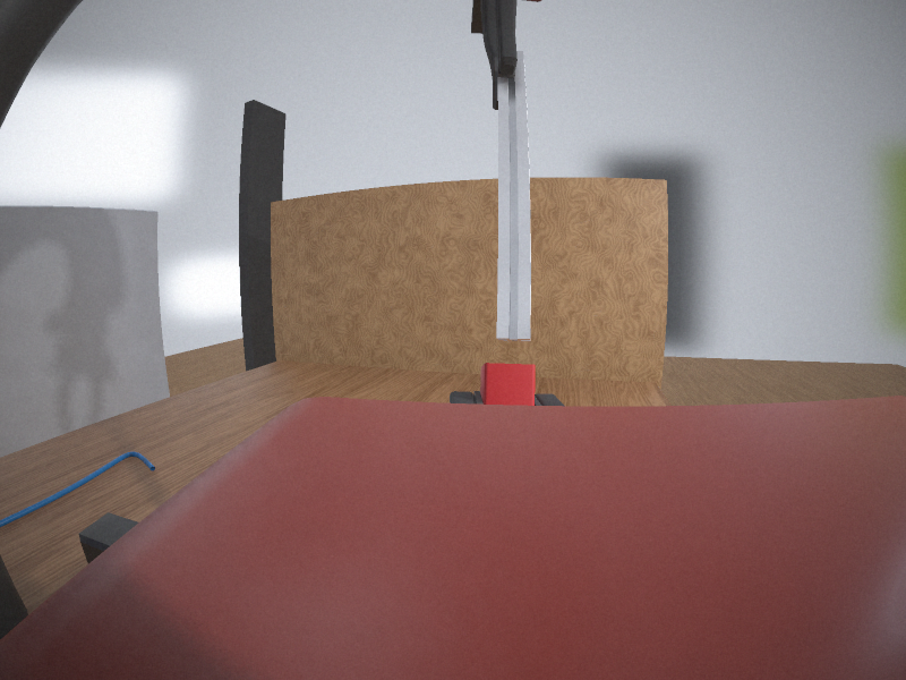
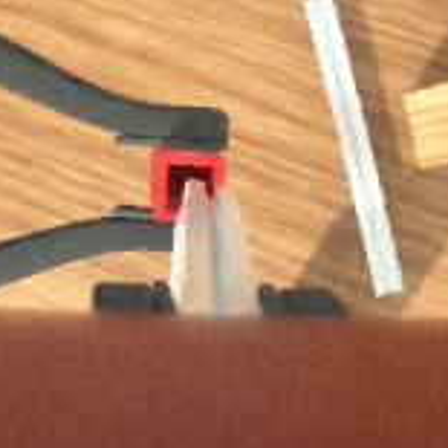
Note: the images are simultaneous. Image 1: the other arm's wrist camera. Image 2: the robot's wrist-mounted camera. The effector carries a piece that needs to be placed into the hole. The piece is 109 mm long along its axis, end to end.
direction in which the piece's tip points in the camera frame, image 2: [0.11, -0.11, 0.99]
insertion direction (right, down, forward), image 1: [-0.04, 0.99, -0.16]
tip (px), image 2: x=205, y=207
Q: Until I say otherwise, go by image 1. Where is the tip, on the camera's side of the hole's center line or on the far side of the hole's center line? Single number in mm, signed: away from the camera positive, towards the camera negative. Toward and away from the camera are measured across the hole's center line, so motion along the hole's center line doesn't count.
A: +3
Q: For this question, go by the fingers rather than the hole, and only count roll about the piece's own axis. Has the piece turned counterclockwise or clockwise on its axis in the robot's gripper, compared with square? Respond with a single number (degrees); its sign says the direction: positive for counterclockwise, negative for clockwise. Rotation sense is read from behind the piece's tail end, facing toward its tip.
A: -12
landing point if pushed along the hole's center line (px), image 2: x=202, y=200
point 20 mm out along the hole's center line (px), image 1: x=508, y=301
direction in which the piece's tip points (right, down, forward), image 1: [-0.03, 1.00, -0.09]
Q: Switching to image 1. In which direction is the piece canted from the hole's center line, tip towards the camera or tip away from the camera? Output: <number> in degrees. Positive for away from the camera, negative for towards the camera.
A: +4
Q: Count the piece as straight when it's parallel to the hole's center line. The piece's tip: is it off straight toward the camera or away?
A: Away, by 4°.
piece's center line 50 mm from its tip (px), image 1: x=514, y=190
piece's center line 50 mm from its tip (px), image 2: x=207, y=256
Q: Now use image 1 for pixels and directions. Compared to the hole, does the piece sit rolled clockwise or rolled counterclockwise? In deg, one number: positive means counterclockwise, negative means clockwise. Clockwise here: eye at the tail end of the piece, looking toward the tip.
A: -12
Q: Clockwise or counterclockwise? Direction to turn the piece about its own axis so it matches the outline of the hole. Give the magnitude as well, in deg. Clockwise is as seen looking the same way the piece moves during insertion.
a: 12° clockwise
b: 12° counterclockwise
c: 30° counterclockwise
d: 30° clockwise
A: b
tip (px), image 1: x=514, y=340
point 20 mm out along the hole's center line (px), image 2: x=196, y=204
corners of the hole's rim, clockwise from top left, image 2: x=167, y=164, x=215, y=166, x=212, y=213, x=165, y=211
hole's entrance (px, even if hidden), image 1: x=507, y=366
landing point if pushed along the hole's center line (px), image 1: x=513, y=367
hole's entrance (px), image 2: x=190, y=189
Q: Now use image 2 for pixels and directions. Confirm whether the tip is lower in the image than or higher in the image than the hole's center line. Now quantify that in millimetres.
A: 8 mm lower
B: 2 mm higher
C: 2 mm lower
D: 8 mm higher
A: C
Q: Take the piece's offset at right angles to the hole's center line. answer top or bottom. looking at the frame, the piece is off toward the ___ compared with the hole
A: bottom
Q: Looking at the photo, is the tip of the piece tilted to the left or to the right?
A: To the right.
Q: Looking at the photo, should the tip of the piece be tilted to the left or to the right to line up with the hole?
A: To the left.
